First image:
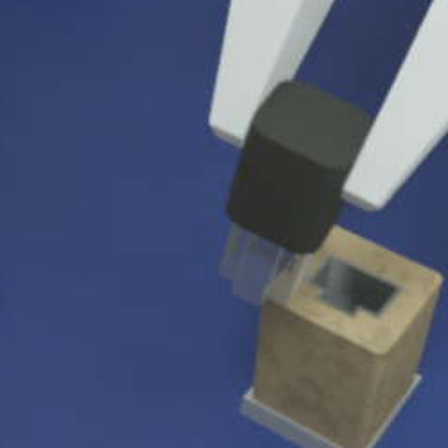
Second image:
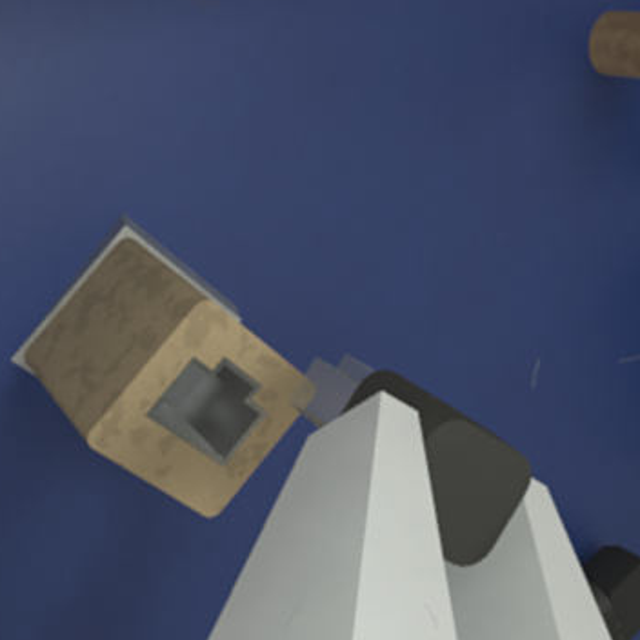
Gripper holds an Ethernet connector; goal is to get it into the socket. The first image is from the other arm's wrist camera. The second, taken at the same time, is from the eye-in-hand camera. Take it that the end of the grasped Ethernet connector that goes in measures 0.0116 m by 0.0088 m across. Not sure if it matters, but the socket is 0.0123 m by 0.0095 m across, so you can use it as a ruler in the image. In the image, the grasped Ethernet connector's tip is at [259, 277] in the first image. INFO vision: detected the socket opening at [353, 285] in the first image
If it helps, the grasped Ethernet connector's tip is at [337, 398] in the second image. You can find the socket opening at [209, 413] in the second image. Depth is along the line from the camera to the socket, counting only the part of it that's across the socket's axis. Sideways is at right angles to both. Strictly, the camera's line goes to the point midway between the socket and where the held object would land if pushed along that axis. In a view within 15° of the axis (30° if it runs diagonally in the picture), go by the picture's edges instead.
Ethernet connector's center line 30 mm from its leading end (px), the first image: [309, 134]
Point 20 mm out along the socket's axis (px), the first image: [372, 187]
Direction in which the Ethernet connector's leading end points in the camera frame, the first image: [-0.20, 0.60, 0.78]
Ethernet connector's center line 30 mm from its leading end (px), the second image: [451, 487]
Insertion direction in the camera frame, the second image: [-0.57, -0.35, 0.74]
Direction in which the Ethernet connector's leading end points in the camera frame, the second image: [-0.46, -0.25, 0.85]
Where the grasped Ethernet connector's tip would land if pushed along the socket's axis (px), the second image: [322, 386]
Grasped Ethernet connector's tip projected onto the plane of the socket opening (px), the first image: [258, 295]
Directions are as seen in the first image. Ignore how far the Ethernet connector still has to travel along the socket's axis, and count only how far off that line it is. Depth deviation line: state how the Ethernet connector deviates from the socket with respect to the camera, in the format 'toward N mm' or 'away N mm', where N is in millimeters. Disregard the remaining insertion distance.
toward 5 mm
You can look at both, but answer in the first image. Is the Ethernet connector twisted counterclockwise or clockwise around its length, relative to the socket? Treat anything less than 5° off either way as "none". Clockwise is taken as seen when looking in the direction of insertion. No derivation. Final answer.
Counterclockwise
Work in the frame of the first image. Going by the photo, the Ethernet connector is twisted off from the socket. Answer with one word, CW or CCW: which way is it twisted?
CCW
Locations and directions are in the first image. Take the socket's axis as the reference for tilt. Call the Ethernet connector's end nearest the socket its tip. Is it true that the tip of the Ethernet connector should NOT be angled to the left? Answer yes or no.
yes
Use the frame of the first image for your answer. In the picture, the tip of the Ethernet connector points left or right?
left
